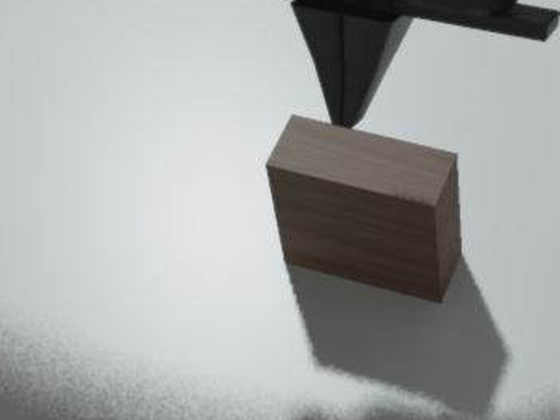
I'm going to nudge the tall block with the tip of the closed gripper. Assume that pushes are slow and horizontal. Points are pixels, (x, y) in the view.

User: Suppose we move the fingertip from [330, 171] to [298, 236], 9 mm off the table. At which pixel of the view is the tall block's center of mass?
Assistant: [367, 210]

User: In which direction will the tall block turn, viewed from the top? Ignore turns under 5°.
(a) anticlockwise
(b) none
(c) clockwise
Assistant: a
